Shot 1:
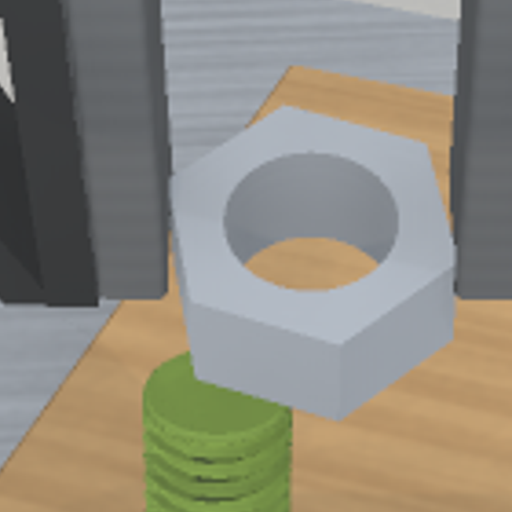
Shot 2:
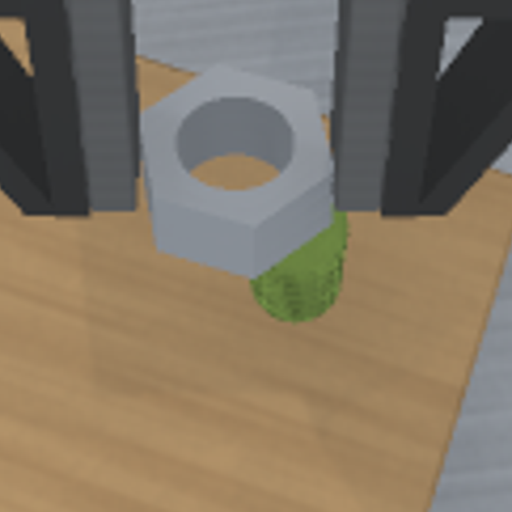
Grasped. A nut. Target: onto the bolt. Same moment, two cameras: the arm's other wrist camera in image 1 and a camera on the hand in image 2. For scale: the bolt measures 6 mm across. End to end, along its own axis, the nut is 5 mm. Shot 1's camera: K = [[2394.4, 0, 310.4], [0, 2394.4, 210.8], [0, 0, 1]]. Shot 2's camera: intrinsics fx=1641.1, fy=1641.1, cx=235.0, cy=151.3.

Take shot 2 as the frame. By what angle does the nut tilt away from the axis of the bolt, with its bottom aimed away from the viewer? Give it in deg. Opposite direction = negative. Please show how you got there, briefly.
If it were straight, the nut would be seen about 18° from end-on
It's seen about 36° from end-on
Its tail end leans 36 - 18 = 18° away from the viewer, so its bottom points toward the viewer
Answer: -18
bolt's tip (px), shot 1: (217, 389)
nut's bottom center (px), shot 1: (311, 303)
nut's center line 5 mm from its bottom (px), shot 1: (311, 222)
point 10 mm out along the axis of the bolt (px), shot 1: (216, 172)
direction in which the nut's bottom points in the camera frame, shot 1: [0.00, 0.62, 0.79]
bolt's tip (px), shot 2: (298, 226)
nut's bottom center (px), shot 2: (235, 199)
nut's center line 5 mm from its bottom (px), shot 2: (235, 143)
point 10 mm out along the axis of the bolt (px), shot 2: (301, 168)
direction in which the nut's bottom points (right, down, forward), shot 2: [0.00, 0.62, 0.79]
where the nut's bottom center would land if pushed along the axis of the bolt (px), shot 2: (236, 223)
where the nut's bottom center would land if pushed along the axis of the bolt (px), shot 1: (309, 394)

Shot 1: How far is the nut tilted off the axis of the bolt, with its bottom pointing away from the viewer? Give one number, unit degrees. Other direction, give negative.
18

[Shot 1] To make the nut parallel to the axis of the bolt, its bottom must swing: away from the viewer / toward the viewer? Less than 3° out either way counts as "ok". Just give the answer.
toward
